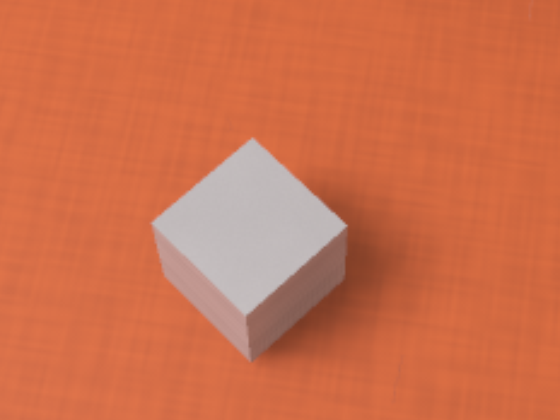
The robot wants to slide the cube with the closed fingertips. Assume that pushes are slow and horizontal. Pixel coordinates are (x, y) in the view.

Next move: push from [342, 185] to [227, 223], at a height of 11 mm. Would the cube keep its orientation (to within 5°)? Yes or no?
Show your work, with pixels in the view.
In the view, it goes mostly left.
The center of mass is at [251, 252]. Projected to the push's height, it's at [252, 260].
The push's line passes above the center of mass.
Pushing left, above the center of mass, turns it counterclockwise.
Answer: No
